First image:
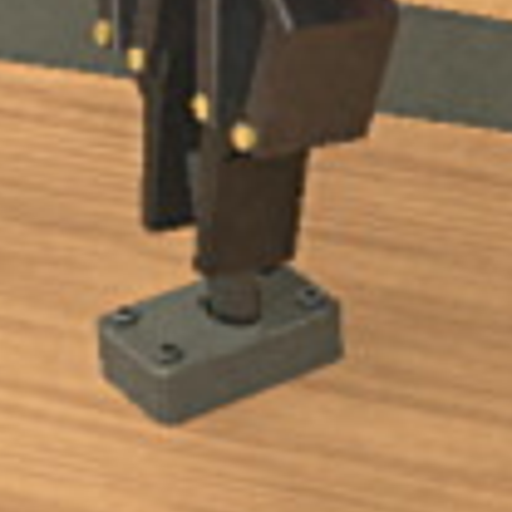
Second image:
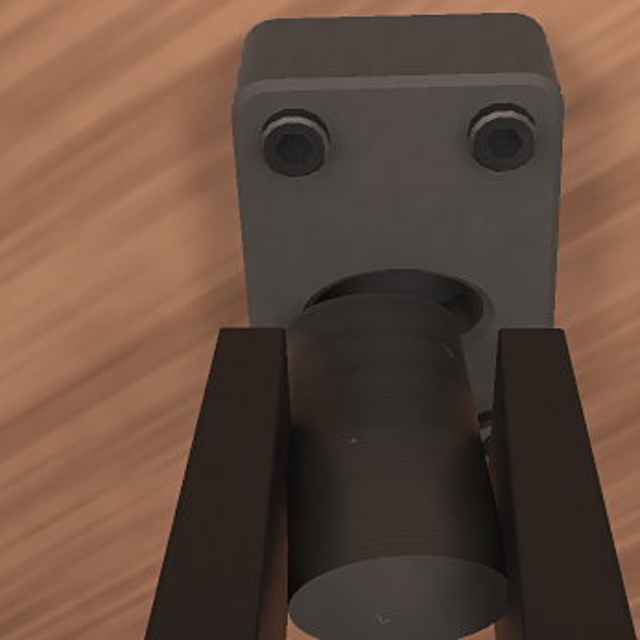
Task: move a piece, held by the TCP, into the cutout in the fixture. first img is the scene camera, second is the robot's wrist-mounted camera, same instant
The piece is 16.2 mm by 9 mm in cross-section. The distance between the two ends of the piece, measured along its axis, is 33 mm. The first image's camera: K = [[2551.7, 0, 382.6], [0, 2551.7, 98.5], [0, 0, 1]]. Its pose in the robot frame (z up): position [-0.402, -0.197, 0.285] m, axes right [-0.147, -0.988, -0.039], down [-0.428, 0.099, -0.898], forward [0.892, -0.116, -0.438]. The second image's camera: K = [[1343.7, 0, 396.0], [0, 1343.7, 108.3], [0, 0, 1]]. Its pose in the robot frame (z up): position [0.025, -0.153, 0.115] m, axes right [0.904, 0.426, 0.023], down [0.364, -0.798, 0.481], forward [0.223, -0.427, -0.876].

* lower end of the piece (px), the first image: (235, 302)
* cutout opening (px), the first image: (229, 307)
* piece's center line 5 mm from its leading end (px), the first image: (232, 282)
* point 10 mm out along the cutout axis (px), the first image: (226, 266)
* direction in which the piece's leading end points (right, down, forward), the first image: [0.11, 0.90, 0.42]
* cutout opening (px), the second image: (398, 316)
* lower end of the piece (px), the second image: (371, 333)
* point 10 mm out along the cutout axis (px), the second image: (401, 387)
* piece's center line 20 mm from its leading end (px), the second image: (388, 480)
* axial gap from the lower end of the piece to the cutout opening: 2.3 mm
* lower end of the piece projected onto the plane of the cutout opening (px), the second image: (371, 318)
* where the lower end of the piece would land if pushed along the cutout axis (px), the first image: (236, 312)

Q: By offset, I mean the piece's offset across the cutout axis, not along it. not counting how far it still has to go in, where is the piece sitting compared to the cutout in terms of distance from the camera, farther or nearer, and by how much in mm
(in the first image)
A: nearer, 2.2 mm

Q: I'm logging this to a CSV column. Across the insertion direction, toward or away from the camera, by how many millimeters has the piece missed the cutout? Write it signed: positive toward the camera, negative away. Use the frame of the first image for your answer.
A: 2.2

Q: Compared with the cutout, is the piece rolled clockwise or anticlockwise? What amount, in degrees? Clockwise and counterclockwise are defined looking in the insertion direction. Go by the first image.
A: clockwise, 1°

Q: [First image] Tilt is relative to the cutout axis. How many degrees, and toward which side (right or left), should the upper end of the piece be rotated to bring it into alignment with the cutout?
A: 4° to the right

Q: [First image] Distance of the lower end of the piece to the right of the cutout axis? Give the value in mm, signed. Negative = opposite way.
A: 1.3

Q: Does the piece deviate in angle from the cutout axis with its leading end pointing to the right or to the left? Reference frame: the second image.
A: left

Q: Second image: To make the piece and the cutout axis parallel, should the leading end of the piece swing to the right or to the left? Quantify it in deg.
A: right, 3°
